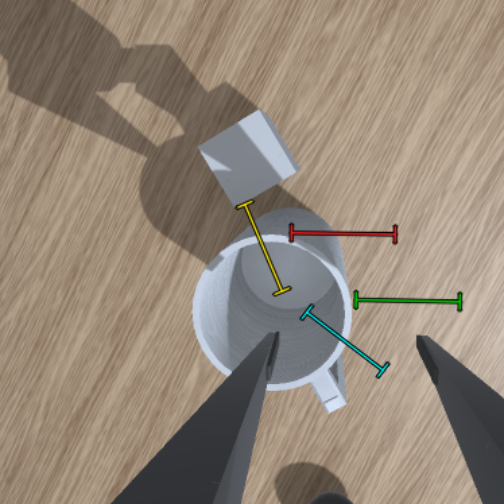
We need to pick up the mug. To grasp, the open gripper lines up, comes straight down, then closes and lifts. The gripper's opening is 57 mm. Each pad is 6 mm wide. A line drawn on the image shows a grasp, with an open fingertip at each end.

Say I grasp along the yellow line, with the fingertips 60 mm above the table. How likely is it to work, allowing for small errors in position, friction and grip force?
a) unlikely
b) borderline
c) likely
c
